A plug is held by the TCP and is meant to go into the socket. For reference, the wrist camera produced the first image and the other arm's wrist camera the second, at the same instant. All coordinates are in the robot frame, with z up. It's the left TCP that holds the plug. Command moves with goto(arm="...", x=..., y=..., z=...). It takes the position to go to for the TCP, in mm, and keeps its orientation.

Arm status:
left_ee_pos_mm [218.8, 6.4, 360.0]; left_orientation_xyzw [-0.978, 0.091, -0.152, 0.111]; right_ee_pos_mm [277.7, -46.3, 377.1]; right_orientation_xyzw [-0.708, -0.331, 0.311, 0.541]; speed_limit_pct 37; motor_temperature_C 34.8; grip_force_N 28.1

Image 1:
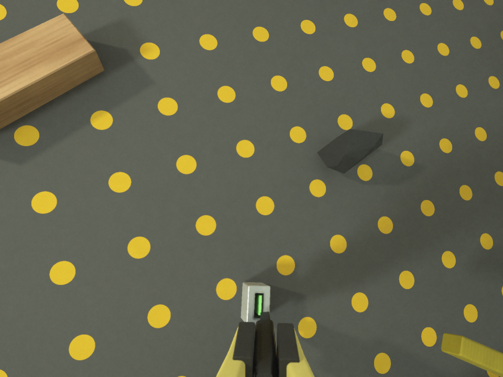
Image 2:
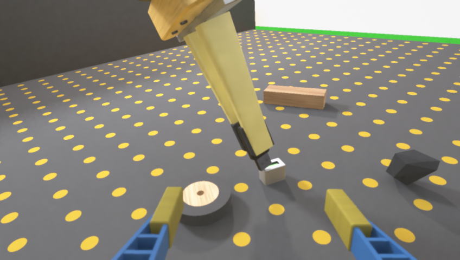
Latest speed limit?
37%
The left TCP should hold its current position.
goto(arm="left", x=218.8, y=6.4, z=360.0)
